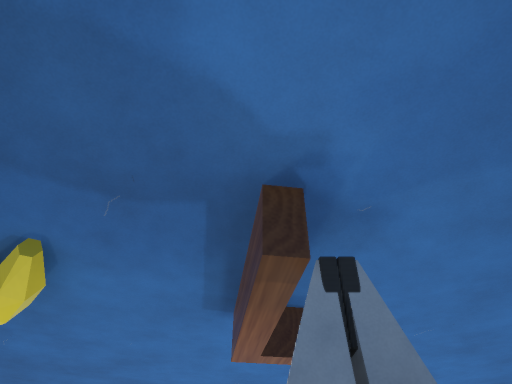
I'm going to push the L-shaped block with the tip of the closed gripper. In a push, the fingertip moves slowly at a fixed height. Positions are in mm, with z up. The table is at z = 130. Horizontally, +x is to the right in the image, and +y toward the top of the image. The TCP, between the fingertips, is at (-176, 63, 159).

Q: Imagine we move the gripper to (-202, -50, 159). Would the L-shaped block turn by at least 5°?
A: No
